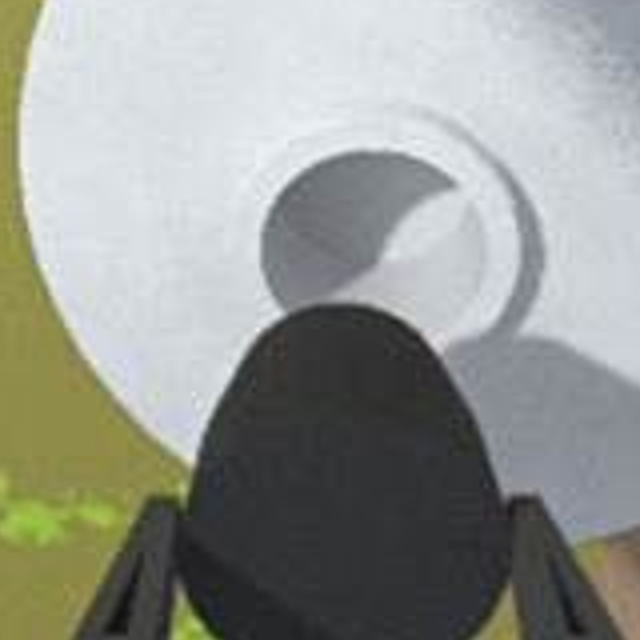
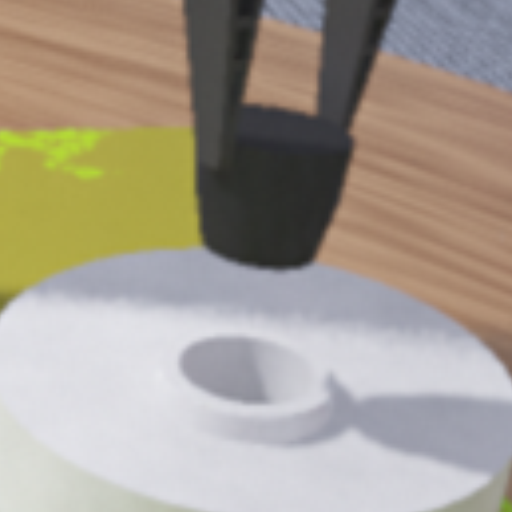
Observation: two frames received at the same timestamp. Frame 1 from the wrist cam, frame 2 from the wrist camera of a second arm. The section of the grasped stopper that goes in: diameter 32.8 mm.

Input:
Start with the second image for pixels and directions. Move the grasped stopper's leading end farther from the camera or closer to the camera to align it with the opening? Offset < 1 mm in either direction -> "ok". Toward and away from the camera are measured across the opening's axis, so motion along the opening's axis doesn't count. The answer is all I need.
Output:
Farther
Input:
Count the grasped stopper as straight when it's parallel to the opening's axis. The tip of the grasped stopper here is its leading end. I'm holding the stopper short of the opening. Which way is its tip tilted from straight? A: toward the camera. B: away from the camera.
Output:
A
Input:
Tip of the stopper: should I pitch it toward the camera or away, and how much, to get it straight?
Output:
Away, 2°
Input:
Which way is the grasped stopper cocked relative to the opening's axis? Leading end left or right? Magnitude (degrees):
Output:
2 deg left
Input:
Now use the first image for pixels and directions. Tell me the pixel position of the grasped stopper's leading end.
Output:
[340, 396]
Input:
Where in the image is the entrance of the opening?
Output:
[372, 253]
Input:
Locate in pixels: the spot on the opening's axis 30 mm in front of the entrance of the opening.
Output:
[371, 366]
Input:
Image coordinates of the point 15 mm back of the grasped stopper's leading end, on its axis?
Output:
[342, 473]
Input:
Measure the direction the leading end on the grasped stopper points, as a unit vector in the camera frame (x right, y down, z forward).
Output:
[0.00, -0.32, 0.95]
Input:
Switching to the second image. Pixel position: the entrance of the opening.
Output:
[247, 368]
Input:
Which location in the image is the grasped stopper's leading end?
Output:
[258, 246]
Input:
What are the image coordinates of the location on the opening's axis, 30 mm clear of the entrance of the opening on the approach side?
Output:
[262, 256]
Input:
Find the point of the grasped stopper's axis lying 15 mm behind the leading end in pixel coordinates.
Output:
[268, 184]
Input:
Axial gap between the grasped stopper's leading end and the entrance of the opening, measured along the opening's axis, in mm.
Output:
34 mm
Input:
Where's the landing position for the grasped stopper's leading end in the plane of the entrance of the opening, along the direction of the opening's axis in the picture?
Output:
[241, 376]
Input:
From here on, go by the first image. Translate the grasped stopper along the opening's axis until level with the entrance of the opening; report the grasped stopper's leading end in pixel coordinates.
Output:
[346, 263]
